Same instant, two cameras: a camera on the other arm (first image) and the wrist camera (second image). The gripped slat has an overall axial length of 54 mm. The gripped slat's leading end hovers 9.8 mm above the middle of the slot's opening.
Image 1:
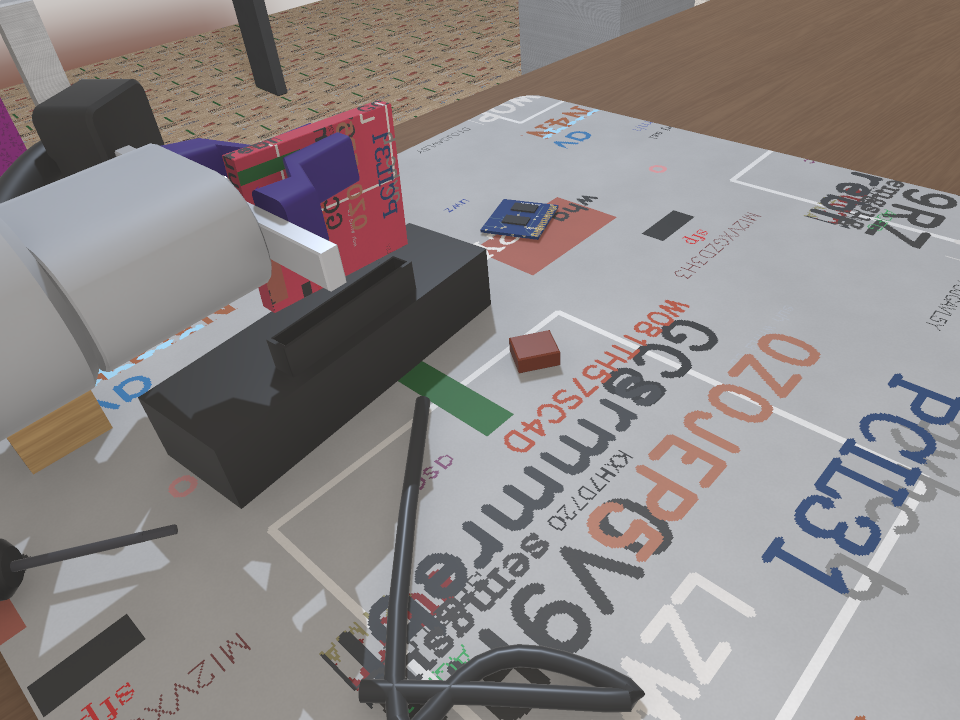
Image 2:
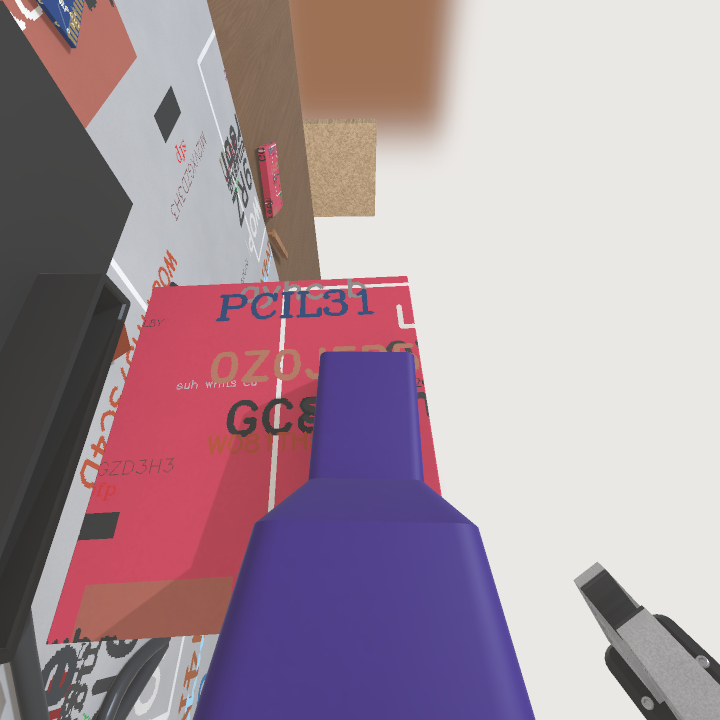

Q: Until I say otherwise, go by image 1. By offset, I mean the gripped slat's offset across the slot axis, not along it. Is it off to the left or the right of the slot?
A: right
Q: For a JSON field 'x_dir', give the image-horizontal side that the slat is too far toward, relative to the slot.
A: right
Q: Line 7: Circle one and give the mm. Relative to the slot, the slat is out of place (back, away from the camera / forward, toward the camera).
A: Back, away from the camera, 0.8 mm
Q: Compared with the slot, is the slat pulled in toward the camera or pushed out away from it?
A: Pushed out
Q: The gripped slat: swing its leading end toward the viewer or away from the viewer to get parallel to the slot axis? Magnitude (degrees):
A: away, 2°
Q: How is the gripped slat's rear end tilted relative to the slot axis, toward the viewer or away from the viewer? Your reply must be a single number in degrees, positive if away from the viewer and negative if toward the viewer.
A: +2
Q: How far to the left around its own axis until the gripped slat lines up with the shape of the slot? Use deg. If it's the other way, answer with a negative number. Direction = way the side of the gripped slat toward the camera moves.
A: -4
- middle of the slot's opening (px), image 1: (343, 297)
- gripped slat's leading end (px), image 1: (339, 273)
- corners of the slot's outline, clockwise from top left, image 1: (272, 337), (393, 256), (405, 261), (285, 344)
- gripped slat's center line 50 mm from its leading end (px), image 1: (314, 138)
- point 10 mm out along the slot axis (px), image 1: (337, 274)
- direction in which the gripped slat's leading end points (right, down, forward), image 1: [0.04, 0.79, 0.61]
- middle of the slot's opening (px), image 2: (65, 436)
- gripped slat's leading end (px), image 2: (122, 429)
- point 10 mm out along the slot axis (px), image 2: (121, 436)
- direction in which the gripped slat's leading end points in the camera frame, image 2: [-1.00, 0.05, -0.02]
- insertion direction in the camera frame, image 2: [-1.00, 0.00, 0.01]
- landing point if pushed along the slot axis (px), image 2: (67, 430)
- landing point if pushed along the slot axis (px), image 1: (345, 295)
